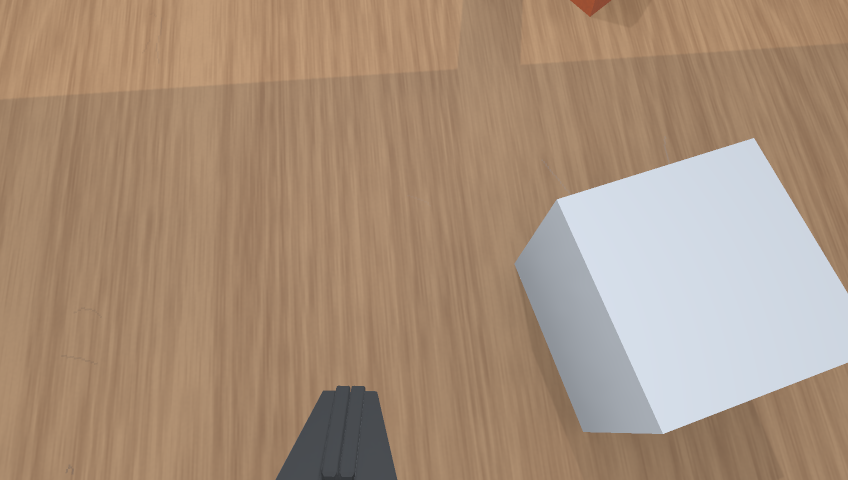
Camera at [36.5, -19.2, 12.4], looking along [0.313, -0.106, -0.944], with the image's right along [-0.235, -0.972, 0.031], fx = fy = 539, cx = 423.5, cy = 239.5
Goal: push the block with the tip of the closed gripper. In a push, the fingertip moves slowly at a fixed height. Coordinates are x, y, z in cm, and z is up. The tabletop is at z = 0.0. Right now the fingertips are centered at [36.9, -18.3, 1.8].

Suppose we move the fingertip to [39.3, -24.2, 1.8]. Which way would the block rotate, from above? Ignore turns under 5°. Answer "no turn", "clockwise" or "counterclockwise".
clockwise
